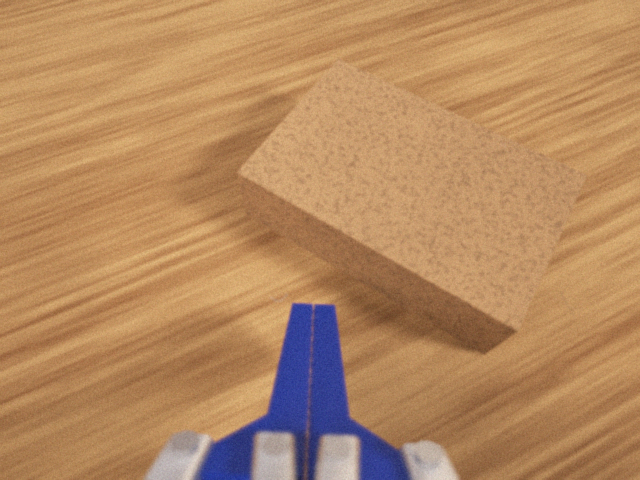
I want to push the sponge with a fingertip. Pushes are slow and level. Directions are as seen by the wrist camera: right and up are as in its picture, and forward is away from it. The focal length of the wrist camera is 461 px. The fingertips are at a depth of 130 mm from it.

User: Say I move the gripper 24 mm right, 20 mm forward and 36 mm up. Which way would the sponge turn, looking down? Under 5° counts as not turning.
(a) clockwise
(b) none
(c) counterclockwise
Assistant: b

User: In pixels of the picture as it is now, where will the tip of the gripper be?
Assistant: (388, 207)

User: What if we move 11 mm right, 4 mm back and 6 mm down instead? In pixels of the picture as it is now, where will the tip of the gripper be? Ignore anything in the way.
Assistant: (352, 356)

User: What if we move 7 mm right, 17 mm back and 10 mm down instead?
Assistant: (340, 387)

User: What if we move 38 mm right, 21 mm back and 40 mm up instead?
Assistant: (472, 180)

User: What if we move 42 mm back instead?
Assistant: (308, 375)
